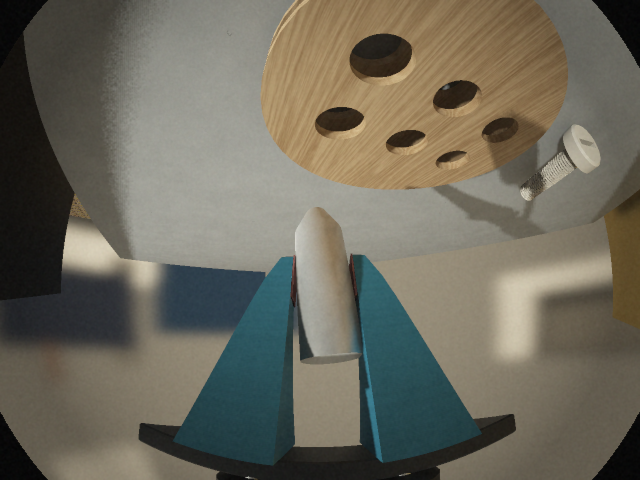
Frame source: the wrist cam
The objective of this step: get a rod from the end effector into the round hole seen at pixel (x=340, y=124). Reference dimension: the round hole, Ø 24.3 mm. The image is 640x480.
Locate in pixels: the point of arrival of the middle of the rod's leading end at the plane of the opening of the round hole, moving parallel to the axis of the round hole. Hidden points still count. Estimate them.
(314, 139)
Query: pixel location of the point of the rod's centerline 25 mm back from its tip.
(321, 261)
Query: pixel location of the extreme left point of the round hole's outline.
(314, 125)
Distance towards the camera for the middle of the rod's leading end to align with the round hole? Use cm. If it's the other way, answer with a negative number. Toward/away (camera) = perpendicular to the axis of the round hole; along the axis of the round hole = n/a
1.10
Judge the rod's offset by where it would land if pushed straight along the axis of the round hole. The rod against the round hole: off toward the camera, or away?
away
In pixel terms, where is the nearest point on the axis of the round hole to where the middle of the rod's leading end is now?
(347, 204)
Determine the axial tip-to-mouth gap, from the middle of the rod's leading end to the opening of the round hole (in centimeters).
4.14
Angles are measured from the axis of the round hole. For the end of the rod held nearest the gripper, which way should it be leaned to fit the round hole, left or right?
left
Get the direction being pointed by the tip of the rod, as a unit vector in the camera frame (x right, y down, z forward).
[-0.09, -0.77, 0.63]
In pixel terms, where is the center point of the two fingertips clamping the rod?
(323, 261)
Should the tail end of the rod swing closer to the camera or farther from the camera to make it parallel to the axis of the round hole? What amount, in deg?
27 deg farther
